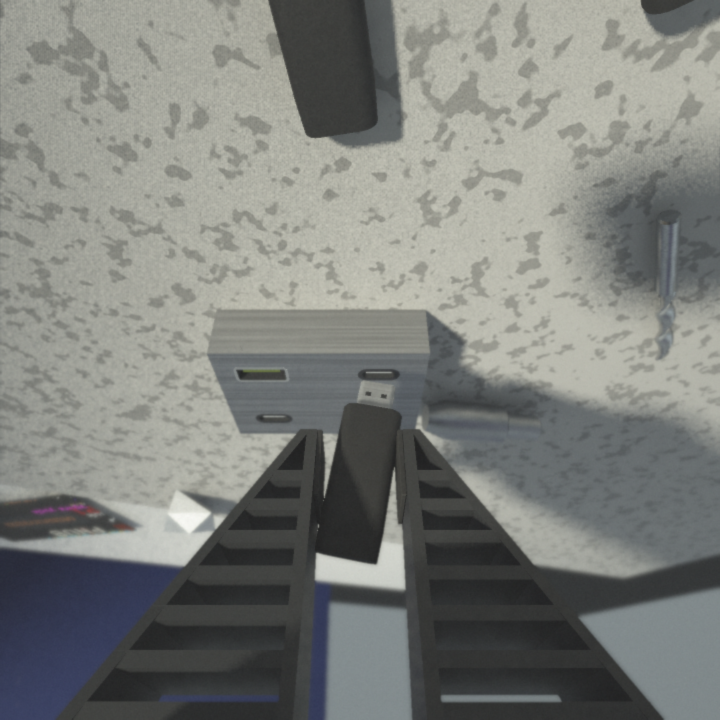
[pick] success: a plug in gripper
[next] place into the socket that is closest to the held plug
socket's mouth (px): (378, 374)
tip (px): (378, 384)
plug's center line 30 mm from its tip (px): (354, 512)
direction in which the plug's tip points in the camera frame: [0.18, -0.87, 0.46]
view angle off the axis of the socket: 56°
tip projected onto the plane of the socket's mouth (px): (377, 354)
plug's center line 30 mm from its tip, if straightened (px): (381, 509)
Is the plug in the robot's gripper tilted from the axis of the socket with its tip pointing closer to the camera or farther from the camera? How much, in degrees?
closer, 8°
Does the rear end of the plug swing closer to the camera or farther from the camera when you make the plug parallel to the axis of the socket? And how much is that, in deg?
closer, 8°
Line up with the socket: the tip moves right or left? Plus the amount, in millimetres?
right, 0.2 mm
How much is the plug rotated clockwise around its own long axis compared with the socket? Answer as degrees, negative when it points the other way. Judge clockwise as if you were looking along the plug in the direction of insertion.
0
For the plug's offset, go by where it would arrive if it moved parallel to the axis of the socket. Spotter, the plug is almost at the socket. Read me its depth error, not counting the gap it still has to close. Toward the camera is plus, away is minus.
+8.9 mm
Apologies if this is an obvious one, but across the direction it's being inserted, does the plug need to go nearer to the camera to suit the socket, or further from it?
further
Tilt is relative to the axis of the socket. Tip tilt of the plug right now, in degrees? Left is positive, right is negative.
-11°
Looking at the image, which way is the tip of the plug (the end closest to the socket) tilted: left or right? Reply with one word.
right
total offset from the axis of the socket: 8.9 mm
